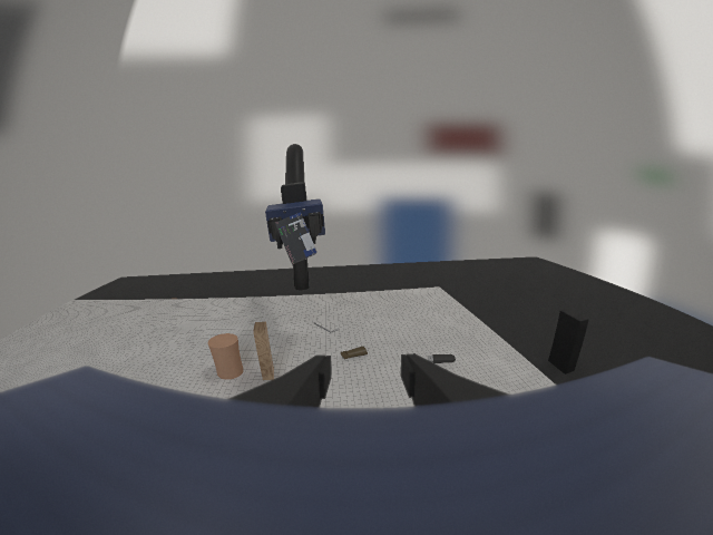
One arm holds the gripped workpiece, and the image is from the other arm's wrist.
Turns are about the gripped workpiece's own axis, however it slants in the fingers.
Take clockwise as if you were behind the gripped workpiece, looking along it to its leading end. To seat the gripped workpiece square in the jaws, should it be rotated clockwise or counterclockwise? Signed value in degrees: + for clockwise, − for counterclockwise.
-15
